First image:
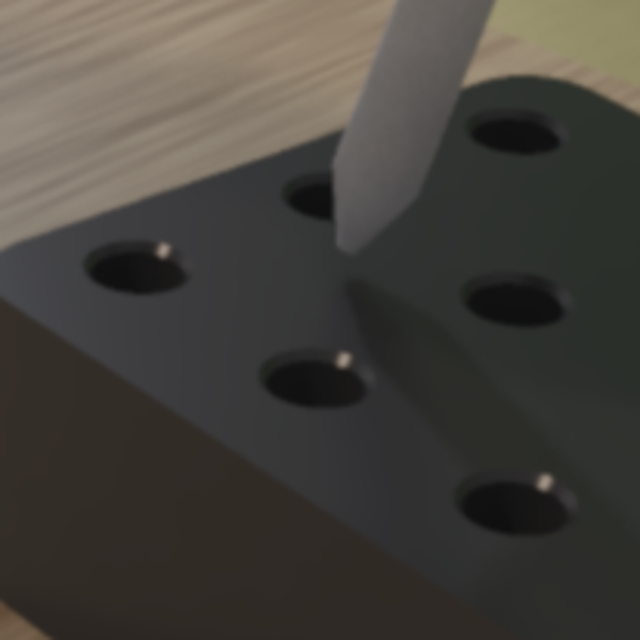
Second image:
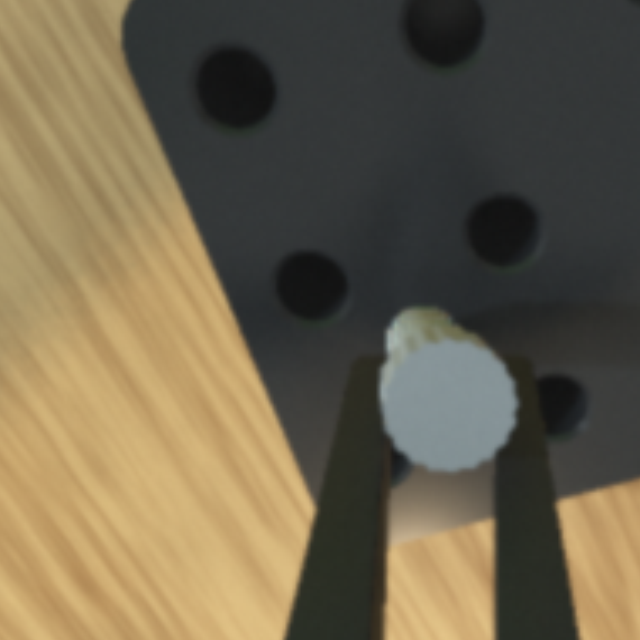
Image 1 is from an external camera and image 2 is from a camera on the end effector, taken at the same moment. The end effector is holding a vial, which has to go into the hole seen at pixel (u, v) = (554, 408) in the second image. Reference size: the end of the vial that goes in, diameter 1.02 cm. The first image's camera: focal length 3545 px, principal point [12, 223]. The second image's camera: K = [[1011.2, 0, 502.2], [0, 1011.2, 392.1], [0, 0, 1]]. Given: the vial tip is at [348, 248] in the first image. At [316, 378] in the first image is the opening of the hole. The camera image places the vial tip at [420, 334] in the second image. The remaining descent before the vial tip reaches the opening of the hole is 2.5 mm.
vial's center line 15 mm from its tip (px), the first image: [393, 133]
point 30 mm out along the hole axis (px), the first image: [336, 128]
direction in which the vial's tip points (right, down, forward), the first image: [-0.30, 0.86, 0.42]
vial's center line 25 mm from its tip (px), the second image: [429, 356]
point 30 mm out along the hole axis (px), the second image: [578, 507]
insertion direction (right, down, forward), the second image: [-0.06, -0.43, 0.90]
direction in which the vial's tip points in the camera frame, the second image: [-0.13, -0.17, 0.98]
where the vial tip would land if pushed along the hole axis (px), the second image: [420, 328]
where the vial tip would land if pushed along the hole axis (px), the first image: [346, 267]
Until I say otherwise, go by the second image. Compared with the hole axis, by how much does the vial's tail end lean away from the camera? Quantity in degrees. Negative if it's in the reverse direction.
-15.0
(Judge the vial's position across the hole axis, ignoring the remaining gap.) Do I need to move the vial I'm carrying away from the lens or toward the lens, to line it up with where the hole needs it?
I need to move it away from the lens.
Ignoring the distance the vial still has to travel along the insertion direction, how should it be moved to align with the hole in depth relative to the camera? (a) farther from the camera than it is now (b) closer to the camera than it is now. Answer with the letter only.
a
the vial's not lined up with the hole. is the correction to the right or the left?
to the right
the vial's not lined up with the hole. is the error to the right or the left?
to the left
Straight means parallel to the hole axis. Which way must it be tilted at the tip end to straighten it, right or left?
right
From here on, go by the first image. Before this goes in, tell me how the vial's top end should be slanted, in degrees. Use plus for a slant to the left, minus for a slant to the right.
+15.5°
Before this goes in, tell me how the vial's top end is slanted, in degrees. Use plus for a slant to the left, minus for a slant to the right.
-15.5°
